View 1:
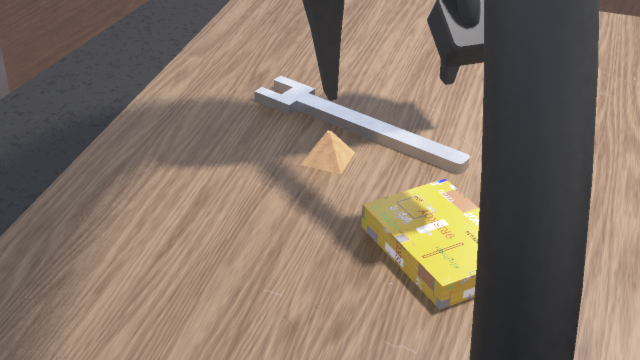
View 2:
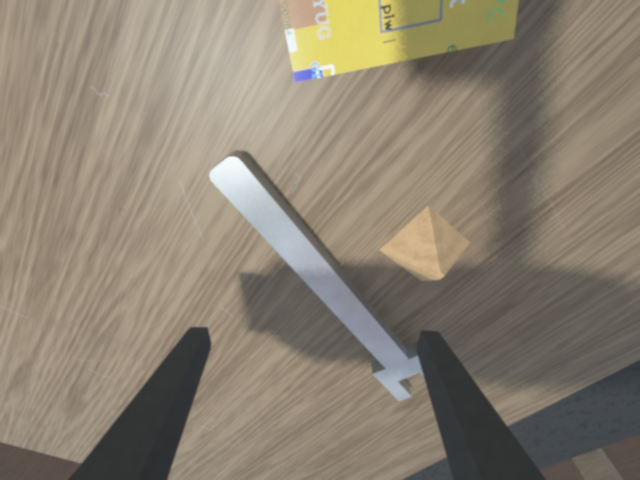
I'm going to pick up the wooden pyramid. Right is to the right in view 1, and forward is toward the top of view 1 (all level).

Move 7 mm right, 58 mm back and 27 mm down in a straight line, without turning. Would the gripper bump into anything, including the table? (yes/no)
no
